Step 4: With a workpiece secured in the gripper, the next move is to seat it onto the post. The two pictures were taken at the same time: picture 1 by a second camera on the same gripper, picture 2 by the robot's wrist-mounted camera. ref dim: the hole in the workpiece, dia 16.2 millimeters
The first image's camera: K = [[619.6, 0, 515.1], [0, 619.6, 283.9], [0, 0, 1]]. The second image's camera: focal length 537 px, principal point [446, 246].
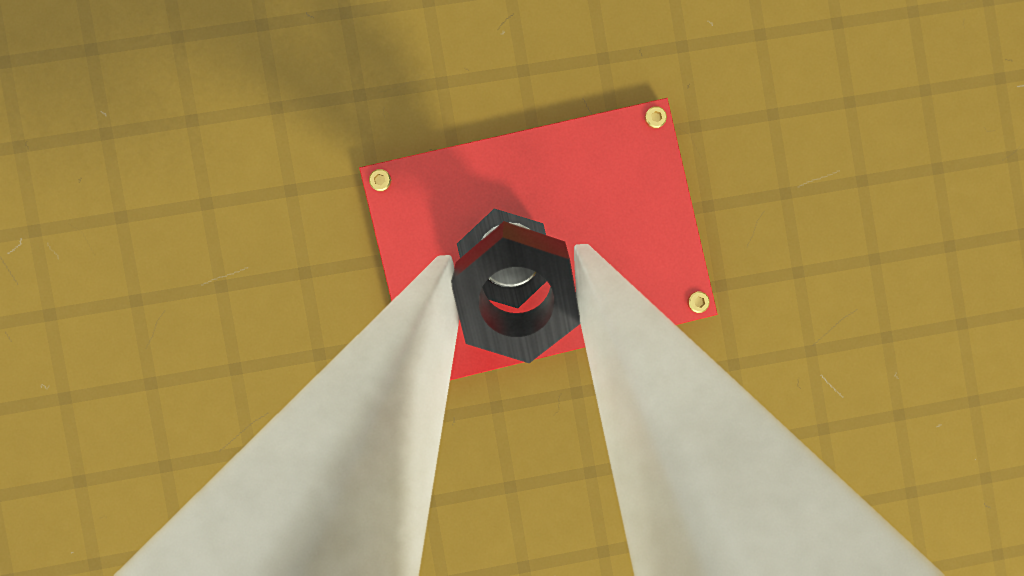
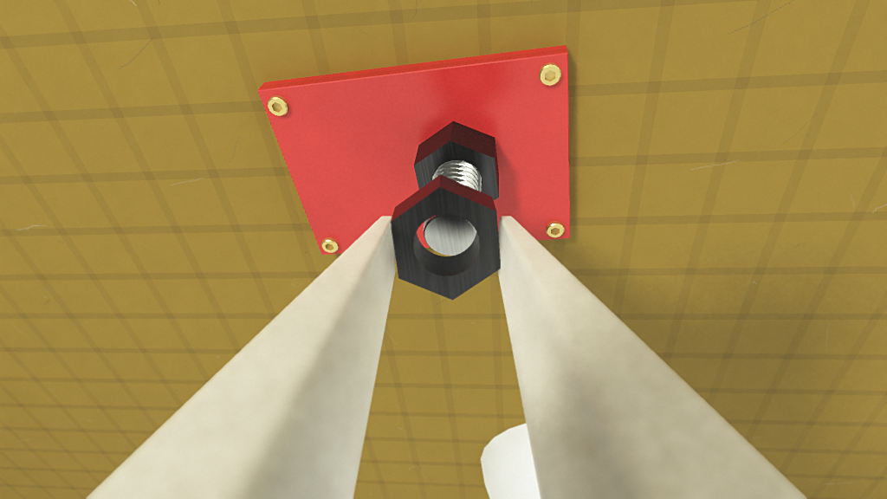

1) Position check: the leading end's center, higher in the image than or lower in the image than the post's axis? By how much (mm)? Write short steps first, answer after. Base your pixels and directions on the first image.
Leading end at [516, 281], post at [510, 254]
Gap along the axis ≈ 4.8 mm
Pushed straight on, it lands at [515, 281]
Its miss has a component of 26.4 px toward the bottom of the picture
Scale that way ≈ 4.13 px/mm
Offset = 26.4 / 4.13 = 6.4 mm
So: Lower, 6.4 mm

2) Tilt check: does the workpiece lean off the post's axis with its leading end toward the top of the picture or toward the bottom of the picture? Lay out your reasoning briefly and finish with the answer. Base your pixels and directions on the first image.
Leading end at [516, 281]
10 mm back along its center line: [516, 296]
If it were straight, that would be at [518, 281]
The difference has a component of 15.5 px toward the bottom of the picture
At about 4.57 px/mm, that's 15.5 / 4.57 = 3.4 mm
Its tail end leans asin(3.4 / 10) = 20° that way, so its leading end points toward the top of the picture
So: Up

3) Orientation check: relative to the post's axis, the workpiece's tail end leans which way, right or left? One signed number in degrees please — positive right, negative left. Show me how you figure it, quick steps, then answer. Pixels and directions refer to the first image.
Leading end at [516, 281]
10 mm back along its center line: [516, 296]
If it were straight, that would be at [518, 281]
The difference has a component of 2.3 px left
At about 4.57 px/mm, that's 2.3 / 4.57 = 0.5 mm
Its tail end leans asin(0.5 / 10) = 3° that way, so its leading end points right
So: -3

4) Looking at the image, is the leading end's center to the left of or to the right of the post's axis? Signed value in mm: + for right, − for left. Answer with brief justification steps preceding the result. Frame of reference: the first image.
Leading end at [516, 281], post at [510, 254]
Gap along the axis ≈ 4.8 mm
Pushed straight on, it lands at [515, 281]
Its miss has a component of 4.9 px right
Scale that way ≈ 4.13 px/mm
Offset = 4.9 / 4.13 = 1.2 mm
So: 1.2

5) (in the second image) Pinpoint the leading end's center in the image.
[446, 228]

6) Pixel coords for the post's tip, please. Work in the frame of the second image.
[450, 235]

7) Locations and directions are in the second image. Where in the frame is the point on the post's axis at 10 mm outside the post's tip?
[447, 259]

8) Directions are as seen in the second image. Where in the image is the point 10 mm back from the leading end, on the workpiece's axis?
[446, 240]

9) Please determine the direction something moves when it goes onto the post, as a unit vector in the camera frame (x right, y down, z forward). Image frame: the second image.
[0.08, -0.64, 0.77]

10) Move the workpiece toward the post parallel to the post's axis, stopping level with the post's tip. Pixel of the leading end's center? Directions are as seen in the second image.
[447, 217]
